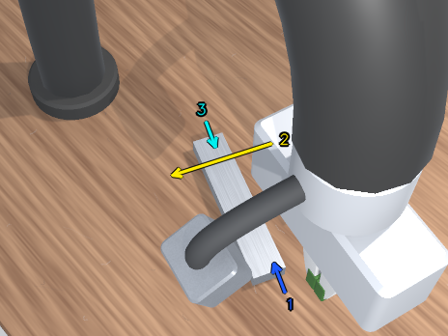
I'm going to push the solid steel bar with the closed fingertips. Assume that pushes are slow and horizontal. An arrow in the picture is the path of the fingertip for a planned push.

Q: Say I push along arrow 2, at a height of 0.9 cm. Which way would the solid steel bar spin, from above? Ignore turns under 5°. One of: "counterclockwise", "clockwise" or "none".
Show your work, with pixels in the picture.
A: The push goes from (271, 143) to (172, 175).
In the picture, it goes mostly left.
The center of mass is at (236, 205).
The push's line passes above the center of mass.
Pushing left, above the center of mass, turns it counterclockwise.
Answer: counterclockwise
